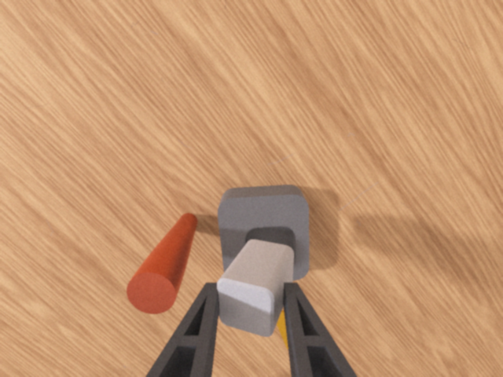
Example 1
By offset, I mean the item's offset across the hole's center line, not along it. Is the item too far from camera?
No
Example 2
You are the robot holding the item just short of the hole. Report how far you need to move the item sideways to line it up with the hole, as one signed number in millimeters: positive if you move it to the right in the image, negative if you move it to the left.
+1.0 mm
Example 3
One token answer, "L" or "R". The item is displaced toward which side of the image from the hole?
L
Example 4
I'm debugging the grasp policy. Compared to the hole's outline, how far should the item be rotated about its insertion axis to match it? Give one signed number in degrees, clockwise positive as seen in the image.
-4°
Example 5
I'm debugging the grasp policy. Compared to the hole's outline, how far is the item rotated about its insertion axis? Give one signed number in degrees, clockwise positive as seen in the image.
4°
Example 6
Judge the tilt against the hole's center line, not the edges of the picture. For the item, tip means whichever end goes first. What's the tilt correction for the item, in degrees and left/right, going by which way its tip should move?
20° left
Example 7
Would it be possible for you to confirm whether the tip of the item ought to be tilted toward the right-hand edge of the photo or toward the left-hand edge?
It ought to be tilted toward the left-hand edge.
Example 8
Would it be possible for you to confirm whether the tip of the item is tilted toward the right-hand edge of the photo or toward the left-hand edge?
It is tilted toward the right-hand edge.
